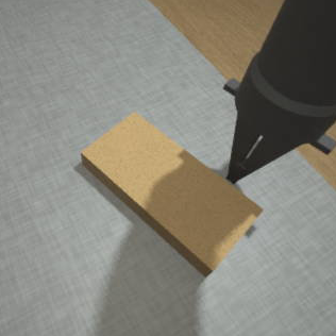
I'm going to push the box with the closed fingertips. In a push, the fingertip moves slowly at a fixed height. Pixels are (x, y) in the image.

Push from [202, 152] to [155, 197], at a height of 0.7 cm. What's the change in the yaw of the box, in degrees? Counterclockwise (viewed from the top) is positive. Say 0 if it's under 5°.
0
